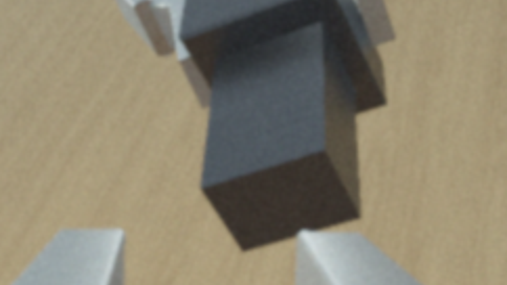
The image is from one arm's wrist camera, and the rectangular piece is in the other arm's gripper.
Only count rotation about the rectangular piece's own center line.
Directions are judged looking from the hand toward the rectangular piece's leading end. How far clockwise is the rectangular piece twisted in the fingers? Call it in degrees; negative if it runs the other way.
5
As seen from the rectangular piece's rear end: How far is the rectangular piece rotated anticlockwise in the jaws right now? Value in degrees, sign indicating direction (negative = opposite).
-5
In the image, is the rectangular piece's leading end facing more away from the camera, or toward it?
toward
